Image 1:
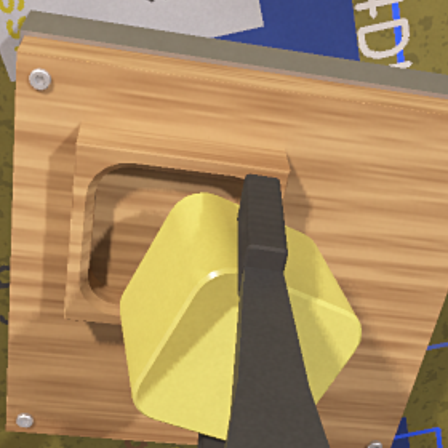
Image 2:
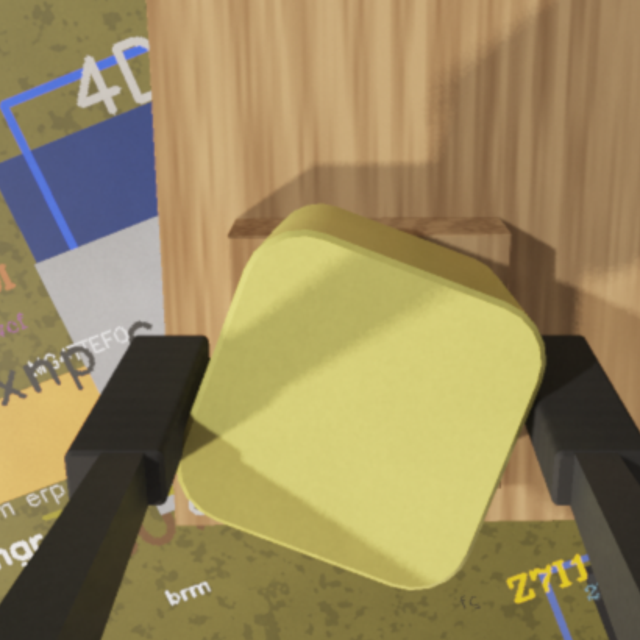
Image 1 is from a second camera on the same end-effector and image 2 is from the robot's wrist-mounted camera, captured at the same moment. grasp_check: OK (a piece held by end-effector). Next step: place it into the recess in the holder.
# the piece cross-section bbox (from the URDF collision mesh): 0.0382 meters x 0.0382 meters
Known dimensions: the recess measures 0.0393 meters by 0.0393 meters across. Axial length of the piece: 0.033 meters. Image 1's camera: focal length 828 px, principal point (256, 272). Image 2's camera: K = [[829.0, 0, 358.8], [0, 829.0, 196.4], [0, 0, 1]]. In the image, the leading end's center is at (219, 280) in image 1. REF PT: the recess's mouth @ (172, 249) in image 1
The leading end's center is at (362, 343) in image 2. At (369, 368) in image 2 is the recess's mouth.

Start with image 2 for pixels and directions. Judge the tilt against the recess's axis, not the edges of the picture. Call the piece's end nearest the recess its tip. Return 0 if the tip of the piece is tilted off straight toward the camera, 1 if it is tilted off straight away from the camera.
1

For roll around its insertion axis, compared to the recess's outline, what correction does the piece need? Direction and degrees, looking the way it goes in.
Counterclockwise 21°

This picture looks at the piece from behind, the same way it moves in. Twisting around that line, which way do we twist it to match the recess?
Counterclockwise.

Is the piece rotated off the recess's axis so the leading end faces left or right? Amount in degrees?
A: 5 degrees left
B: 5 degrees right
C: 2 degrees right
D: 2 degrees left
C

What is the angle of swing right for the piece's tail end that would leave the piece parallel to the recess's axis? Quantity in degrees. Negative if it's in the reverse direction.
+2

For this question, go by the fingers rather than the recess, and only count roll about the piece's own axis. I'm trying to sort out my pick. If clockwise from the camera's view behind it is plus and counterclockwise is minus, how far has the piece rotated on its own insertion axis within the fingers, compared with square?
21°

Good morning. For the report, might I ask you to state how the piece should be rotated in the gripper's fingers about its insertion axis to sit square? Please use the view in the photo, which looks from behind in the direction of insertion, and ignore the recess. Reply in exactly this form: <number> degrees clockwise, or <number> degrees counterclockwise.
21 degrees counterclockwise

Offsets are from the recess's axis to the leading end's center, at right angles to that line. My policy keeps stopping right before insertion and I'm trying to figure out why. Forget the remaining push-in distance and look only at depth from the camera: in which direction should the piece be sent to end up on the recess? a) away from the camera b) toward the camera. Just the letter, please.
a

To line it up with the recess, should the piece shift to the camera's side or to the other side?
the other side
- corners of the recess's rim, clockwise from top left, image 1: (97, 166), (265, 187), (237, 321), (84, 306)
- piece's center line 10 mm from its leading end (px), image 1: (227, 304)
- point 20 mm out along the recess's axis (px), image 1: (171, 295)
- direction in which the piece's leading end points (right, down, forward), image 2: [0.02, -0.09, 1.00]
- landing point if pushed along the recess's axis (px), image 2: (360, 311)
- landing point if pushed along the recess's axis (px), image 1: (217, 248)
